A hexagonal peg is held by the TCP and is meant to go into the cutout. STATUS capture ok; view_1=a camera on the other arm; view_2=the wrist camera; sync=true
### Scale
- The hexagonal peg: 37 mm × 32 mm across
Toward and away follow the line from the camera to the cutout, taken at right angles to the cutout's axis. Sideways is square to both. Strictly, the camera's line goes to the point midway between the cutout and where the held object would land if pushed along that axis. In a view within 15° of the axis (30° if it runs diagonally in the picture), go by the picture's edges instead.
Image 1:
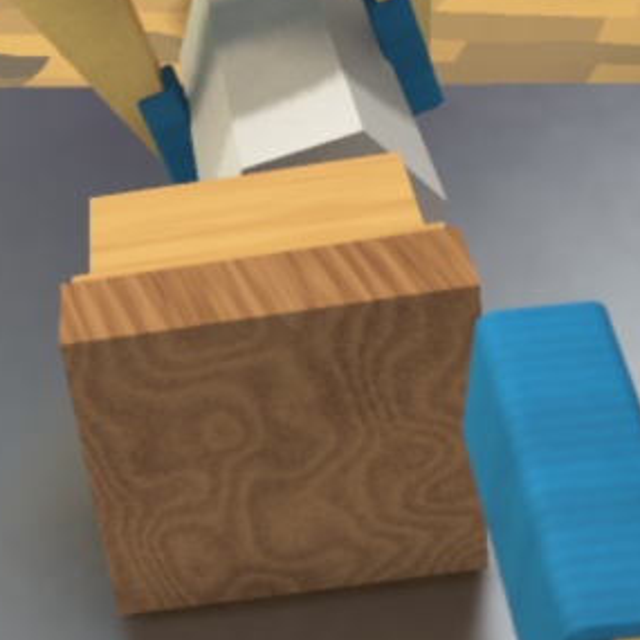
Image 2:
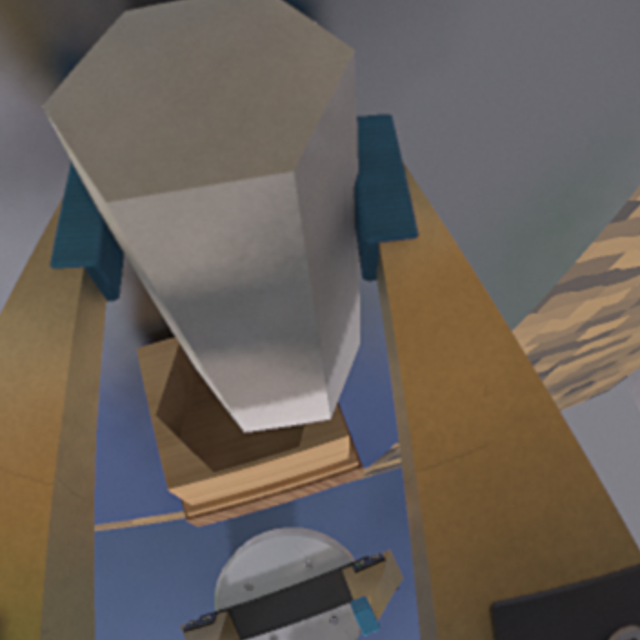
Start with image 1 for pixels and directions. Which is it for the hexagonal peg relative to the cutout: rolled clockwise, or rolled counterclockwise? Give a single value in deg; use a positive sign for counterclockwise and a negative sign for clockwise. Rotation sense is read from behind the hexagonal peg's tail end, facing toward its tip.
-10

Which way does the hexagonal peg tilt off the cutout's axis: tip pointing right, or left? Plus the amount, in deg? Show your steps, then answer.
Tip at (329, 239)
50 mm back along its center line: (290, 99)
If it were straight, that would be at (295, 99)
The difference has a component of 4.9 px left
At about 5.7 px/mm, that's 4.9 / 5.7 = 0.9 mm
Its tail end leans asin(0.9 / 50) = 1° that way, so its tip points right
=> 1 deg right
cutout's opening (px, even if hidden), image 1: (257, 290)
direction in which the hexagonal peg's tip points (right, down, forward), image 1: [0.03, 0.60, -0.80]
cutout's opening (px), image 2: (236, 392)
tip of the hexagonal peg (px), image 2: (278, 358)
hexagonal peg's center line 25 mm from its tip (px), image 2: (262, 309)
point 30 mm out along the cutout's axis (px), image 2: (211, 343)
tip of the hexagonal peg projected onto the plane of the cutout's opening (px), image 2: (283, 376)
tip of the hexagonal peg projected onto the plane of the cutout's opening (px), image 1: (339, 280)

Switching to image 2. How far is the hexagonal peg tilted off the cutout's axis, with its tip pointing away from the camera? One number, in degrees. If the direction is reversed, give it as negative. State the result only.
0

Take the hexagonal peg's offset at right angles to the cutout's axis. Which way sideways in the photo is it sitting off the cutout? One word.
right

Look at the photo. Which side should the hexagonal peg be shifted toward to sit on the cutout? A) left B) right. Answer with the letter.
A
